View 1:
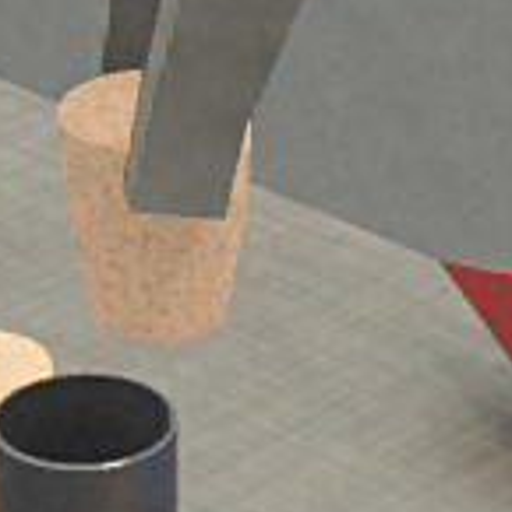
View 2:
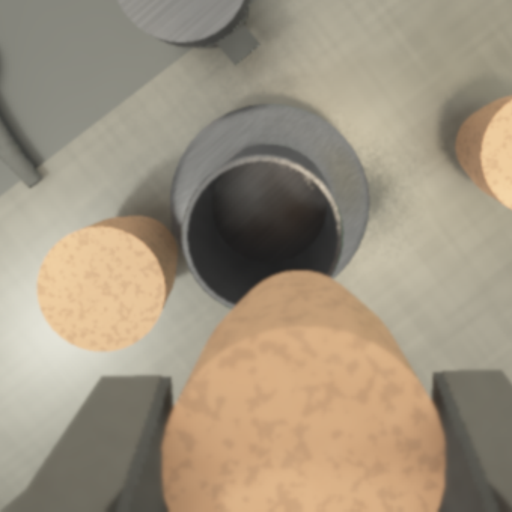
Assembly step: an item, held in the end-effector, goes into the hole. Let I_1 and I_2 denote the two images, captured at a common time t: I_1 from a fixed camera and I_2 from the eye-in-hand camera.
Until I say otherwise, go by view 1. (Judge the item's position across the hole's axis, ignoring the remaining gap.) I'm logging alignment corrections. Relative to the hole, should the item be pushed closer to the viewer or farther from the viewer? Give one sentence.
It should be pushed closer to the viewer.
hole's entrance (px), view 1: (82, 418)
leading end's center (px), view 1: (157, 308)
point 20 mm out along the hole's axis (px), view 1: (79, 328)
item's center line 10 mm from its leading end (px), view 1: (157, 262)
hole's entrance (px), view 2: (262, 236)
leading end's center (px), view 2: (299, 337)
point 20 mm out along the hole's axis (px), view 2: (257, 258)
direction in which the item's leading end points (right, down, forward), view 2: [-0.02, -0.07, 1.00]
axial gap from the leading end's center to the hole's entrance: 18.3 mm
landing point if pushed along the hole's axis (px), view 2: (298, 305)
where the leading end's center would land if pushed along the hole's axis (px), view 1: (158, 390)
